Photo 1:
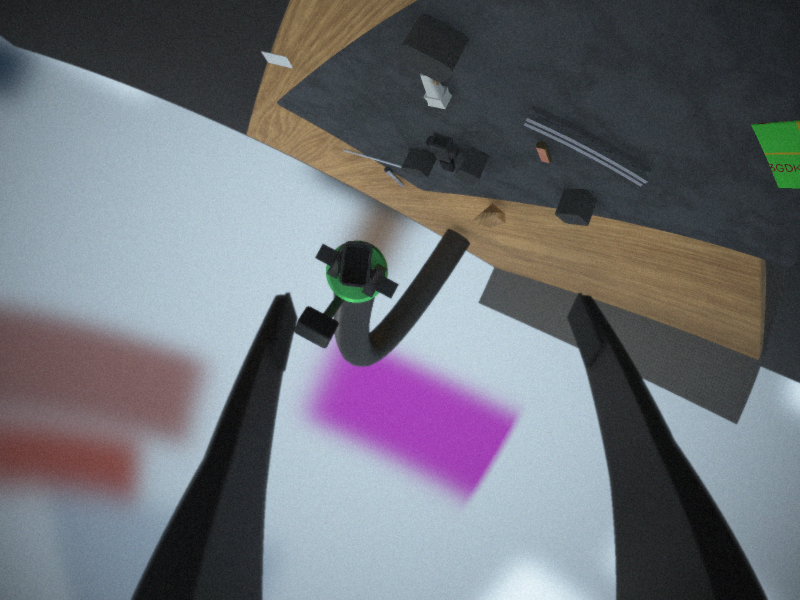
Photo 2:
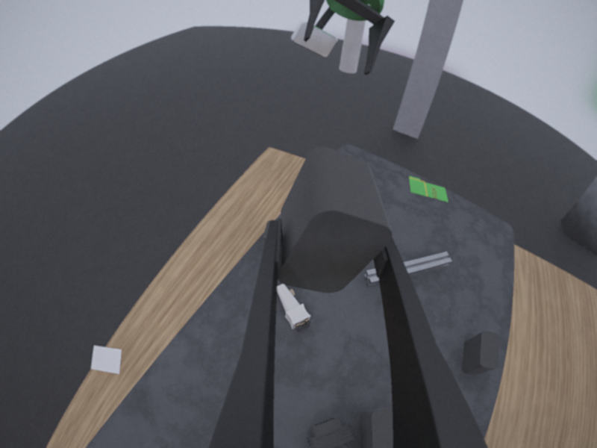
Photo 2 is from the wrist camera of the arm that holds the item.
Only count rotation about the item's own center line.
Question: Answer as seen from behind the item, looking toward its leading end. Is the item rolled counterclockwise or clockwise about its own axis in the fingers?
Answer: clockwise

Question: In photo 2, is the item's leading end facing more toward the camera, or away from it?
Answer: away

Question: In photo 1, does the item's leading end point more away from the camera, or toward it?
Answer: toward

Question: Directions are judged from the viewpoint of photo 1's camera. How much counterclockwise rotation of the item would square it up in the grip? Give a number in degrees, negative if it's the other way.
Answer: -22
